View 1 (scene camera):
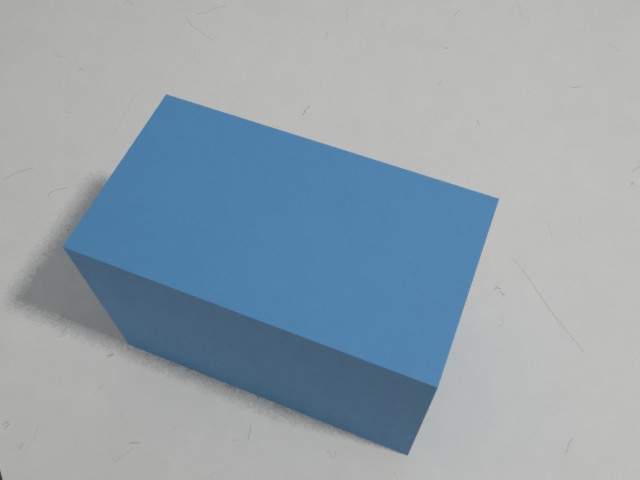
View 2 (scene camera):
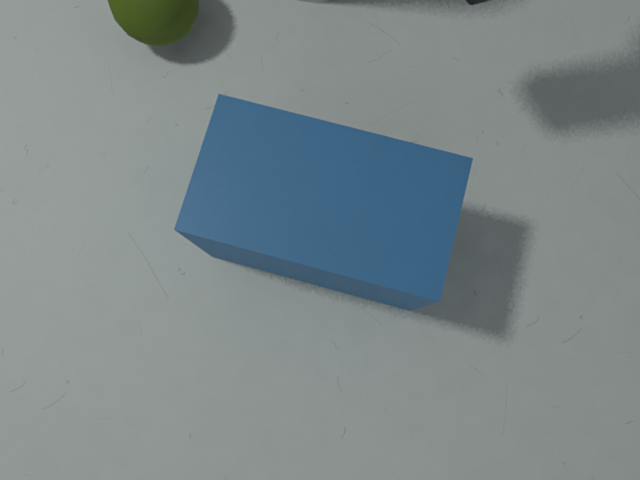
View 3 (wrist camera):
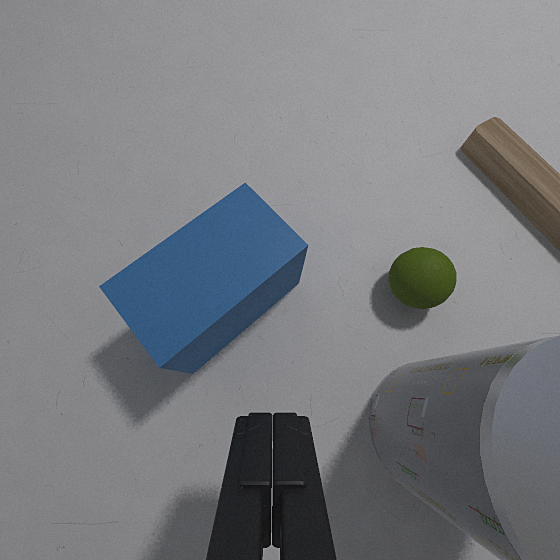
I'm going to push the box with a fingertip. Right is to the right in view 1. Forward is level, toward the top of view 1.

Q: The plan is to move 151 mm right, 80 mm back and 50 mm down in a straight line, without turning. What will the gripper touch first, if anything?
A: The can
